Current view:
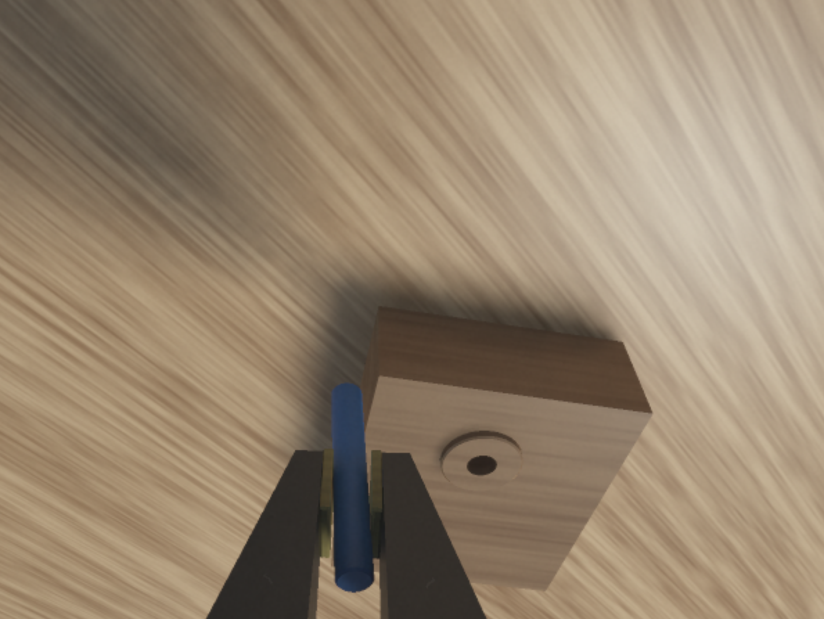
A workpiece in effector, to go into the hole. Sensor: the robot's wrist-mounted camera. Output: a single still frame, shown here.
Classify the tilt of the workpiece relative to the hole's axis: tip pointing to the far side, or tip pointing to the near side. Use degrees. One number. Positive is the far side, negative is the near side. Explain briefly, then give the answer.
Tip at [346, 393]
30 mm back along its center line: [351, 513]
If it were straight, that would be at [341, 519]
The difference has a component of 5.6 px to the near side
At about 3.91 px/mm, that's 5.6 / 3.91 = 1.4 mm
Its tail end leans asin(1.4 / 30) = 3° that way, so its tip points to the far side
Answer: 3
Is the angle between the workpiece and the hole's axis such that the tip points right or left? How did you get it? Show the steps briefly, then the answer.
Tip at [346, 393]
30 mm back along its center line: [351, 513]
If it were straight, that would be at [341, 519]
The difference has a component of 11.5 px right
At about 6.16 px/mm, that's 11.5 / 6.16 = 1.9 mm
Its tail end leans asin(1.9 / 30) = 4° that way, so its tip points left
Answer: left
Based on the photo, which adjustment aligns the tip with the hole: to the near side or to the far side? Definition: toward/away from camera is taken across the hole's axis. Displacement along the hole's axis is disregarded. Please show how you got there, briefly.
Tip at [346, 393], hole at [481, 465]
Gap along the axis ≈ 0.3 mm
Pushed straight in, it lands at [346, 392]
Its miss has a component of 80.6 px to the near side
Scale that way ≈ 3.44 px/mm
Offset = 80.6 / 3.44 = 23.4 mm
Answer: far side
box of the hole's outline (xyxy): [466, 455, 496, 475]
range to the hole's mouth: 15.8 cm
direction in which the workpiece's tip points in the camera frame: [-0.04, -0.60, 0.80]
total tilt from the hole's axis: 4°
